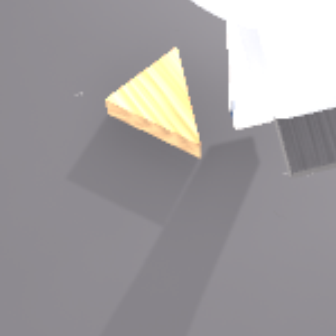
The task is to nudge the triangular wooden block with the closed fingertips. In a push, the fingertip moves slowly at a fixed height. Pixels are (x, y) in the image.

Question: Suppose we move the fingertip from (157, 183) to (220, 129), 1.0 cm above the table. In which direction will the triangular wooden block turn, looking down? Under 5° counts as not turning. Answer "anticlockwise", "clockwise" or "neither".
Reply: anticlockwise
